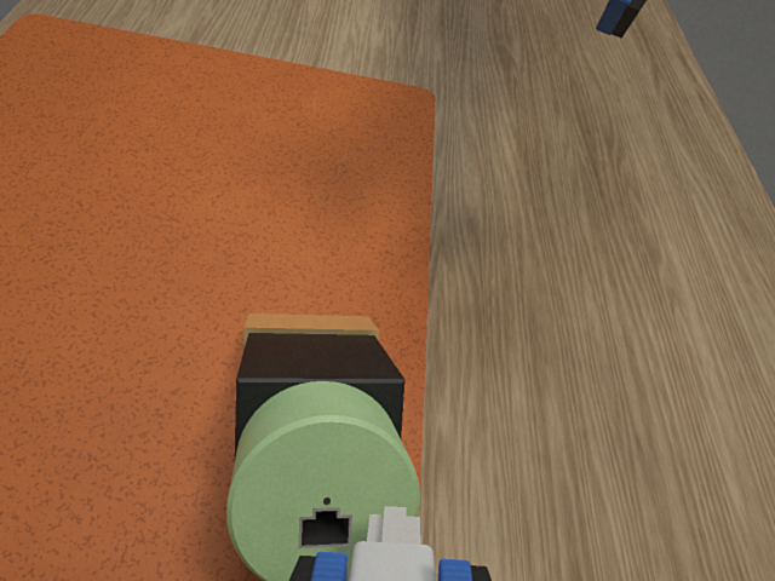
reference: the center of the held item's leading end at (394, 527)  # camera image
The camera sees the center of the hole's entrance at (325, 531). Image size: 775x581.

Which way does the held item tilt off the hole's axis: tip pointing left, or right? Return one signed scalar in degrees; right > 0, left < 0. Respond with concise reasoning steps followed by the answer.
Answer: Tip at (394, 527)
10 mm back along its center line: (393, 554)
If it were straight, that would be at (402, 553)
The difference has a component of 9.7 px left
At about 4.62 px/mm, that's 9.7 / 4.62 = 2.1 mm
Its rear end leans asin(2.1 / 10) = 12° that way, so its tip points right
=> 12
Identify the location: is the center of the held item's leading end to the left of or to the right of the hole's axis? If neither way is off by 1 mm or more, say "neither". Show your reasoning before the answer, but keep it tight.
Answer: Tip at (394, 527), hole at (325, 531)
Gap along the axis ≈ 18.0 mm
Pushed straight in, it lands at (381, 490)
Its miss has a component of 64.0 px right
Scale that way ≈ 3.84 px/mm
Offset = 64.0 / 3.84 = 16.7 mm
=> Right
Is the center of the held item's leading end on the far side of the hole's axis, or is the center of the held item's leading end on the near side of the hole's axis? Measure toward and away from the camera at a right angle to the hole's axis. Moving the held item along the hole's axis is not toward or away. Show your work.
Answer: Tip at (394, 527), hole at (325, 531)
Gap along the axis ≈ 18.0 mm
Pushed straight in, it lands at (381, 490)
Its miss has a component of 24.2 px to the near side
Scale that way ≈ 3.49 px/mm
Offset = 24.2 / 3.49 = 6.9 mm
=> Near side
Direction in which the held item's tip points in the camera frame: [0.04, -0.16, 0.99]
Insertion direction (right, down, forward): [-0.17, -0.15, 0.97]
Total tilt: 12 degrees
